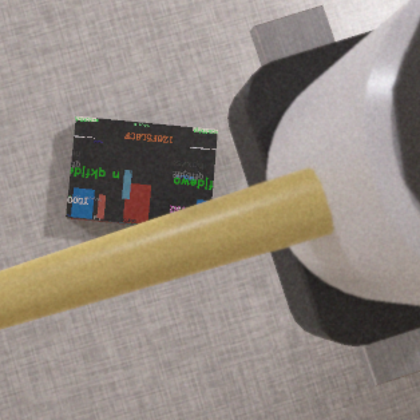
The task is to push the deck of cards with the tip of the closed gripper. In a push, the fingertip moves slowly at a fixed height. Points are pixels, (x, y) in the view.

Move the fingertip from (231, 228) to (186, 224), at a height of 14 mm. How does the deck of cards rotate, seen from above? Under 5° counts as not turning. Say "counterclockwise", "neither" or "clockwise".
clockwise
